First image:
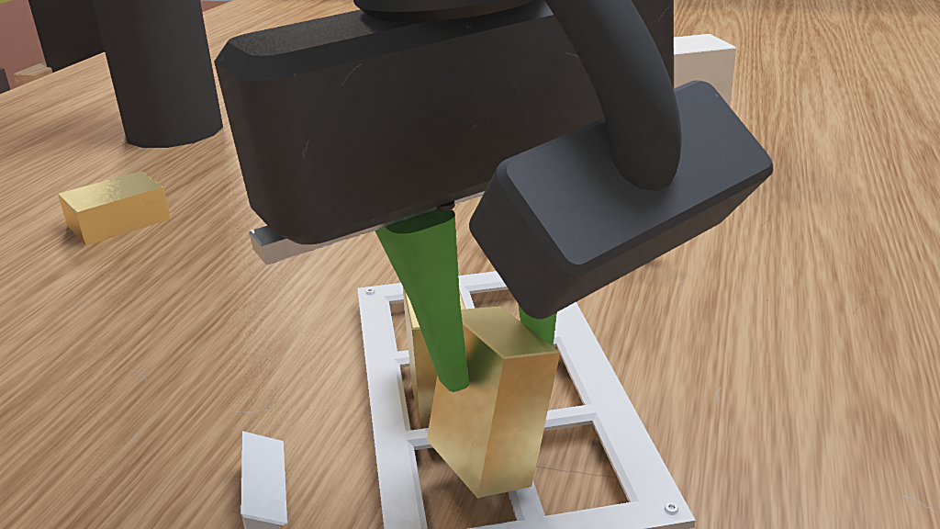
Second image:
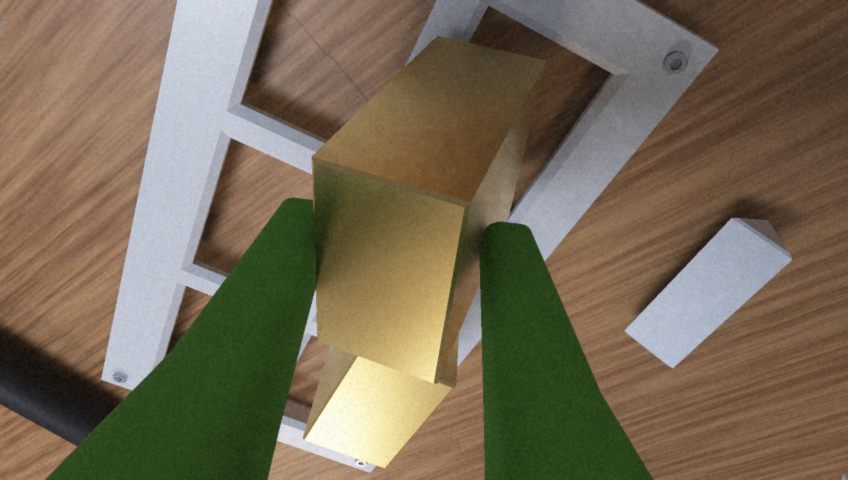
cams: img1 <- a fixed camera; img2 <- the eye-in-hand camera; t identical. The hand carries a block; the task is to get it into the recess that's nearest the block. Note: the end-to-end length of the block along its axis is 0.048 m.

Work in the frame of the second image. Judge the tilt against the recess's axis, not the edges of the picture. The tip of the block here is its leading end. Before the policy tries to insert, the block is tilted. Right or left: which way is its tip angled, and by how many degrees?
Right, 15 degrees
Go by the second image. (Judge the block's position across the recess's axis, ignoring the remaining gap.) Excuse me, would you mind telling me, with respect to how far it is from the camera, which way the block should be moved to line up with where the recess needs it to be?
Farther from the camera
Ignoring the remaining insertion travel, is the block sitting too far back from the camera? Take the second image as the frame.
No.
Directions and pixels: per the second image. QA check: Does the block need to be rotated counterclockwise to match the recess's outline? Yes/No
No
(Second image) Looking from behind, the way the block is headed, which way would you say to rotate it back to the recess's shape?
Clockwise.
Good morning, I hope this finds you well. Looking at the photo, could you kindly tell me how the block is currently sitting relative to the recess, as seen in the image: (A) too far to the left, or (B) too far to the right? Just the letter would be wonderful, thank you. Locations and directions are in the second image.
A
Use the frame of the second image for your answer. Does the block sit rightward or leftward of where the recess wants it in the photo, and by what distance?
Leftward, 4 mm
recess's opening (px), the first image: (462, 477)
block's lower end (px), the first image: (477, 463)
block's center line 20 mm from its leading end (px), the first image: (487, 409)
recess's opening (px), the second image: (497, 133)
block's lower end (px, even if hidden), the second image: (476, 131)
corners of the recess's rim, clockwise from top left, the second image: (488, 7), (615, 77), (503, 230), (395, 180)
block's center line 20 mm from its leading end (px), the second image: (444, 181)
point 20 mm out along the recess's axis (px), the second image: (498, 183)
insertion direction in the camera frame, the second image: [0.09, -0.60, 0.79]
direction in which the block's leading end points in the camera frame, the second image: [0.34, -0.58, 0.74]
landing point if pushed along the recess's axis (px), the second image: (477, 118)
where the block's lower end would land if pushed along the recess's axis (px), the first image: (478, 477)
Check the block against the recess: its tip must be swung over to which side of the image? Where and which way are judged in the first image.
Right
